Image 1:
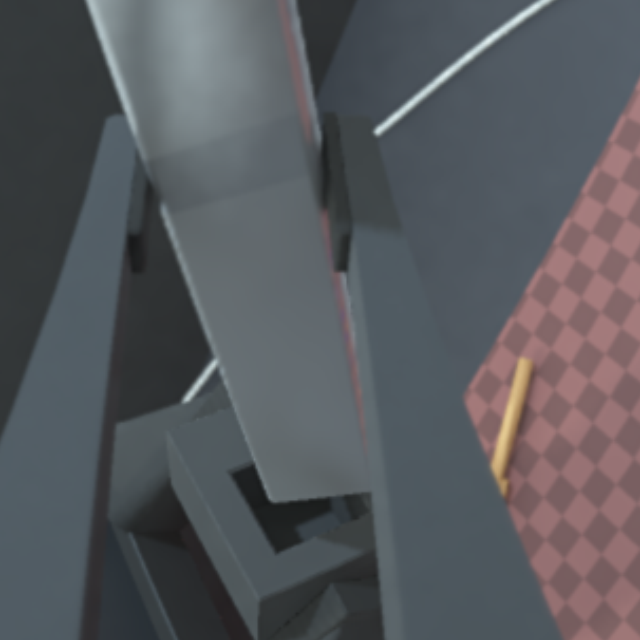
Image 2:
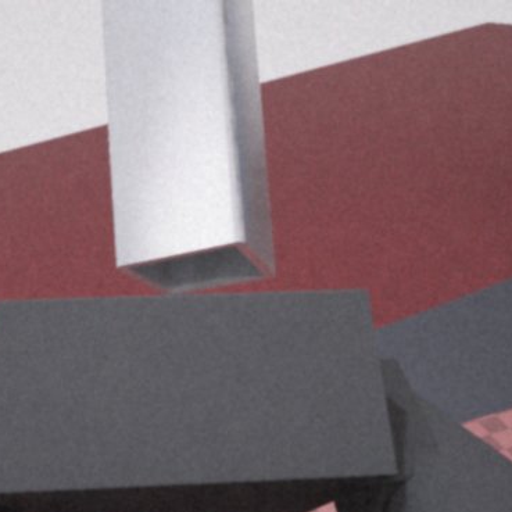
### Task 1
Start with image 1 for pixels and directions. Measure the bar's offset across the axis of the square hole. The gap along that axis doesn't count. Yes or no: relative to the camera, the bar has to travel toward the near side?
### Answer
Yes
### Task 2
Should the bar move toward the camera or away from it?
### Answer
toward
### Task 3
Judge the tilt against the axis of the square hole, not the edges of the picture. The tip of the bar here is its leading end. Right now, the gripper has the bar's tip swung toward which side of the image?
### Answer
Right
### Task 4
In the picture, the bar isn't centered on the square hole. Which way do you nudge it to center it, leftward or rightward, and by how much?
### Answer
Leftward, 3.0 mm
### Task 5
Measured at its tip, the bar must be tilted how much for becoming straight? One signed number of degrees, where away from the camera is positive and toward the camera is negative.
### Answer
-5°
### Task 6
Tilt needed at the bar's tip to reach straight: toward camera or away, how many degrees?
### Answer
Toward, 5°
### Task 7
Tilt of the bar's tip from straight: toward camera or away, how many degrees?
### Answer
Away, 5°
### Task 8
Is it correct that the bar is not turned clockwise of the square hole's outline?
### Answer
No
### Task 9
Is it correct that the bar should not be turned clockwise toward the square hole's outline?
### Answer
Yes
